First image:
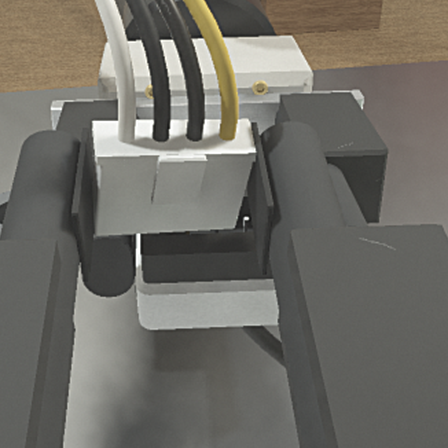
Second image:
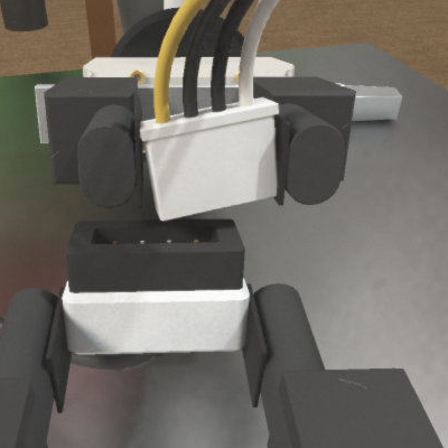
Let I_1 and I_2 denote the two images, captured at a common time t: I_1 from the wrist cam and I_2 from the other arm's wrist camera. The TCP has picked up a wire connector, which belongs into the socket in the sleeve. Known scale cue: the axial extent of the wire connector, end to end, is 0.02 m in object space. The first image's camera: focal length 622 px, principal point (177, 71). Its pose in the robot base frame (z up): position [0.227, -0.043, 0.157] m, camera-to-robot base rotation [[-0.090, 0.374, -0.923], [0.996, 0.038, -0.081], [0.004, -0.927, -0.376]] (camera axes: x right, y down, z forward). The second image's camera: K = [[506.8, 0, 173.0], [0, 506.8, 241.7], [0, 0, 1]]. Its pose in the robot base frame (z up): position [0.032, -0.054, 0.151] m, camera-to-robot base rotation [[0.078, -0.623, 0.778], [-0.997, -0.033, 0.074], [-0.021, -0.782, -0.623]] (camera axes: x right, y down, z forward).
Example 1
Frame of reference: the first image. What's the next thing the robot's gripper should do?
Swing the wire connector's rear end 8.8° left and 2.3° to the near side, pivoting on its leading end. Turn it 8.6° clockwise, as seen from its rear end. Shift the wire connector 13.6 mm right and 5.4 mm to the far side. Then slide it straight in.
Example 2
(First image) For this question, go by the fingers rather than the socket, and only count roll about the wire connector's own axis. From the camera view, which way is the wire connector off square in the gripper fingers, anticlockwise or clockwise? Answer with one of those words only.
anticlockwise
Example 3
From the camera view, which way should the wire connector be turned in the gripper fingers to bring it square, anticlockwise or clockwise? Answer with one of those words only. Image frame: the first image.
clockwise
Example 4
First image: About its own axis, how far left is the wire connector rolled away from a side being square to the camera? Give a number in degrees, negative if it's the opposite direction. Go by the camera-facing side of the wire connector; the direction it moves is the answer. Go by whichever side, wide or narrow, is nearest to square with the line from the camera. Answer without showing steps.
-17.3
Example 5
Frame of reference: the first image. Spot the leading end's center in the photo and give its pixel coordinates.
(163, 215)
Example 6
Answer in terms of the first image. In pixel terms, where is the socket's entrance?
(231, 214)
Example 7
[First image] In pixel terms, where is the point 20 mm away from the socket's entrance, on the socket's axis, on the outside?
(235, 142)
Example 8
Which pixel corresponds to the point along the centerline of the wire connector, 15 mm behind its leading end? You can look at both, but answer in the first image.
(173, 158)
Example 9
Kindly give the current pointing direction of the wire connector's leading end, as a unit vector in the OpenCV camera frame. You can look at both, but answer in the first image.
[-0.14, 0.81, 0.57]
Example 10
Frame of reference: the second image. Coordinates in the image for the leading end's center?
(216, 202)
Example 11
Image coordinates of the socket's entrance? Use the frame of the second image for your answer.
(155, 235)
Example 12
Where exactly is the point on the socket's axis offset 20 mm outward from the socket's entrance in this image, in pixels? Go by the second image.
(154, 145)
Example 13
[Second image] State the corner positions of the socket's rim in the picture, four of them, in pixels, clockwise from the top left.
(94, 228), (215, 226), (220, 242), (90, 244)
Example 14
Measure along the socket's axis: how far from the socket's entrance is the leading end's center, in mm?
5.8 mm
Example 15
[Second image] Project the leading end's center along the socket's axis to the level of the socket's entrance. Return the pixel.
(215, 226)
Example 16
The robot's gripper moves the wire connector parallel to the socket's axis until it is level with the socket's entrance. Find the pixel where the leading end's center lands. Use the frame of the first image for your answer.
(164, 235)
